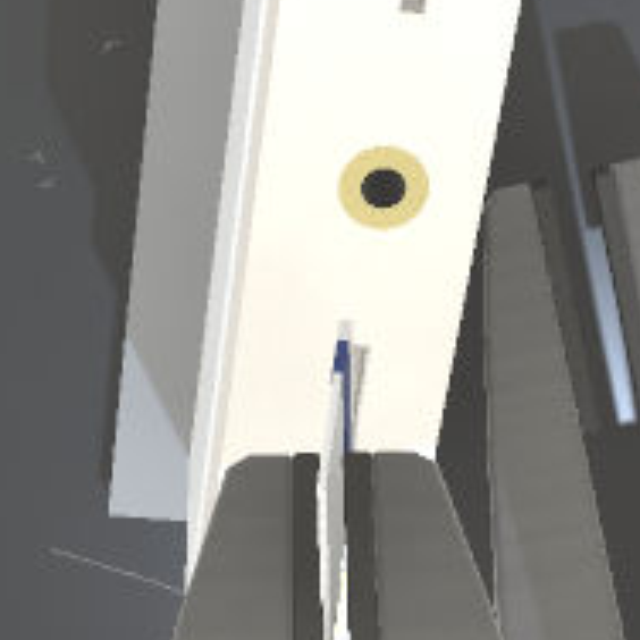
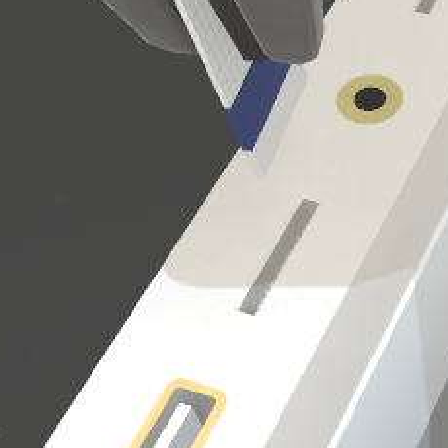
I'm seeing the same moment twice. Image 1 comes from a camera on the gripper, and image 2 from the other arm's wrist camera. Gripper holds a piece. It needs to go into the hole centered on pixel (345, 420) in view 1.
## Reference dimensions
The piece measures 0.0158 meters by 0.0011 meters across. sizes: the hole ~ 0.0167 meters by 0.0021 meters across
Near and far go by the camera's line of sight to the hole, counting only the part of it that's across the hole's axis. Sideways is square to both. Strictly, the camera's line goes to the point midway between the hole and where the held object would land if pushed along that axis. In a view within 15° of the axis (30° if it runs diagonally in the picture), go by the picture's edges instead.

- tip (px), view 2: (282, 126)
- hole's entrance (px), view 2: (279, 253)
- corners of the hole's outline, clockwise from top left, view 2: (303, 196), (319, 201), (254, 313), (237, 308)
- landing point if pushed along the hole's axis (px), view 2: (301, 190)
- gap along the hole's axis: 11.0 mm
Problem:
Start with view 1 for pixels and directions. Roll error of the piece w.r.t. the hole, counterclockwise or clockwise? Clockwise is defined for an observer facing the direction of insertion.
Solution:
counterclockwise
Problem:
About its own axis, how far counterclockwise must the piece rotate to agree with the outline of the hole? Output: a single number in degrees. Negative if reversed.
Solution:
-9
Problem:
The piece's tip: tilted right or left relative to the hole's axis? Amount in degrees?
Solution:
7 degrees right
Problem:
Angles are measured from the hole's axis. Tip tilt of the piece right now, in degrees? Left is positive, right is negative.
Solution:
-7°
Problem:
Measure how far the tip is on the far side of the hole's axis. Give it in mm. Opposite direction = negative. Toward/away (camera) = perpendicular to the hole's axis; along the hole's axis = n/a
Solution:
-9.4
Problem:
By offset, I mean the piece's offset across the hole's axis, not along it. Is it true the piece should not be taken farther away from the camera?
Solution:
No
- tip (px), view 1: (348, 397)
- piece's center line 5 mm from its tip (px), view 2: (268, 91)
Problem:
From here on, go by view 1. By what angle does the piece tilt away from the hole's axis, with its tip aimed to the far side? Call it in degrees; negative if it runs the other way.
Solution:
3
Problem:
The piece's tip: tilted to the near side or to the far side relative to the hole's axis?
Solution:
far side
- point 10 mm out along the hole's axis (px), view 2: (260, 197)
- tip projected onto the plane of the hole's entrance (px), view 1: (341, 338)
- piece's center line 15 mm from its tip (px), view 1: (336, 483)
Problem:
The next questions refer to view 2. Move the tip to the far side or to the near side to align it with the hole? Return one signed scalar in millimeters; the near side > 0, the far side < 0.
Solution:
8.2
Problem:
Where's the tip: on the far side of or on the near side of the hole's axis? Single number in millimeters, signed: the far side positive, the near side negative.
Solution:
8.2
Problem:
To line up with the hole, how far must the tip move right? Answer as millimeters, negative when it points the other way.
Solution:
-4.5
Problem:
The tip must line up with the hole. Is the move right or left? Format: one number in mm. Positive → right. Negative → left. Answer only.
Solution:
-4.5
